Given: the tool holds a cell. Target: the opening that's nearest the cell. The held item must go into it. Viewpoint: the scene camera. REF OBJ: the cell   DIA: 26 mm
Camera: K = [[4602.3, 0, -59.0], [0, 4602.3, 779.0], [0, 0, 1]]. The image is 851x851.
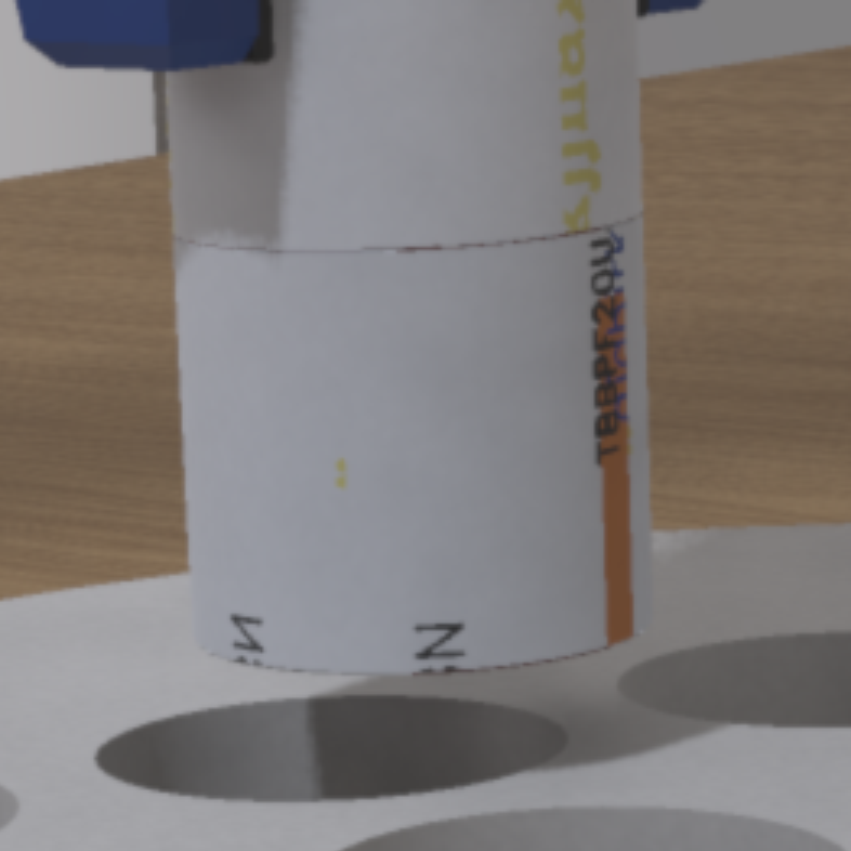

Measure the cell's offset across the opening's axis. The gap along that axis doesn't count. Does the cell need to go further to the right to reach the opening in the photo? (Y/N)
N
